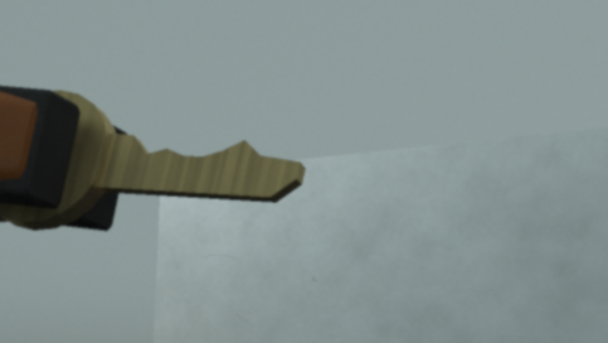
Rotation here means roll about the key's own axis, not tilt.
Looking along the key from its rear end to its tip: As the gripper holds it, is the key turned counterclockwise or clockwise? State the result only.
counterclockwise
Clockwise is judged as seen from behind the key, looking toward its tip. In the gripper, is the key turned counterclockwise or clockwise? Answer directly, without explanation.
counterclockwise
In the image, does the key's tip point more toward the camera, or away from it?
toward
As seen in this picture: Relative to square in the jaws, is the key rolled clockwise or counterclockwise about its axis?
clockwise
